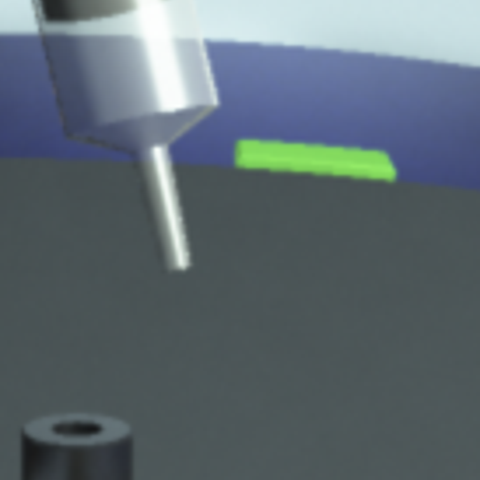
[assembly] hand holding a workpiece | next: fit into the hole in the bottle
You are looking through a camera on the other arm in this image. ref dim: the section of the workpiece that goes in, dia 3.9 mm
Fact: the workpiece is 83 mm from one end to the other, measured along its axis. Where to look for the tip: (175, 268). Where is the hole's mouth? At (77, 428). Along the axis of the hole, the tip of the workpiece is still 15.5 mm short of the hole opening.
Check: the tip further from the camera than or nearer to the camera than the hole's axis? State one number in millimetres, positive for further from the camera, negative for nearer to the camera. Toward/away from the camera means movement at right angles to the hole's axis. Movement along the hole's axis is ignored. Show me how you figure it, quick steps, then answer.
Tip at (175, 268), hole at (77, 428)
Gap along the axis ≈ 15.5 mm
Pushed straight in, it lands at (172, 410)
Its miss has a component of 19.7 px further from the camera
Scale that way ≈ 2.71 px/mm
Offset = 19.7 / 2.71 = 7.3 mm
Answer: 7.3

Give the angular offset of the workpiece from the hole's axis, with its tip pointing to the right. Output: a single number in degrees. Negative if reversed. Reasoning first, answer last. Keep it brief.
Tip at (175, 268)
20 mm back along its center line: (132, 82)
If it were straight, that would be at (179, 77)
The difference has a component of 46.1 px to the left
At about 9.88 px/mm, that's 46.1 / 9.88 = 4.7 mm
Its rear end leans asin(4.7 / 20) = 14° that way, so its tip points to the right
Answer: 14

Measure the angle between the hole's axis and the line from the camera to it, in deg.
73 degrees

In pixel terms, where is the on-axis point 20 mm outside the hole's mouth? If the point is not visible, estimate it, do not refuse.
(77, 231)
